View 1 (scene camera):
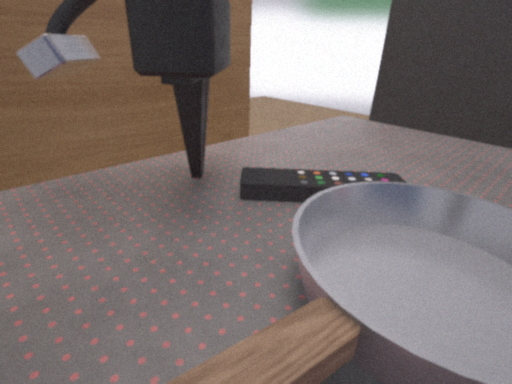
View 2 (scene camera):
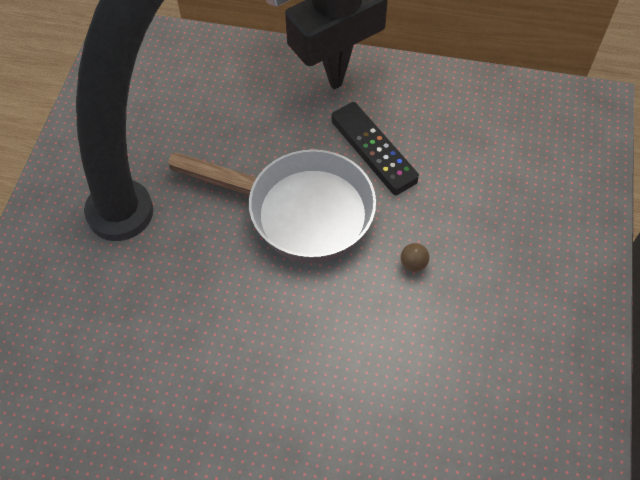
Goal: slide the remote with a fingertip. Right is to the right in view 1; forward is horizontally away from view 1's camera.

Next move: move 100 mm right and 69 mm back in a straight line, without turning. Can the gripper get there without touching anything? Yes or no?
No
